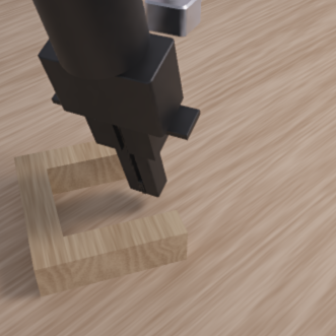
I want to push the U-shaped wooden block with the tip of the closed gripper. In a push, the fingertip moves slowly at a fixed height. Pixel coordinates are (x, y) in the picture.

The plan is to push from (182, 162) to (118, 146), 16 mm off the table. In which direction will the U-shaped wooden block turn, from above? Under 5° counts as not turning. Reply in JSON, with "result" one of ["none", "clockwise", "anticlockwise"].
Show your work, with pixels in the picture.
In the picture, it goes mostly left.
The center of mass is at (81, 208).
The push's line passes above the center of mass.
Pushing left, above the center of mass, turns it counterclockwise.
Answer: {"result": "anticlockwise"}
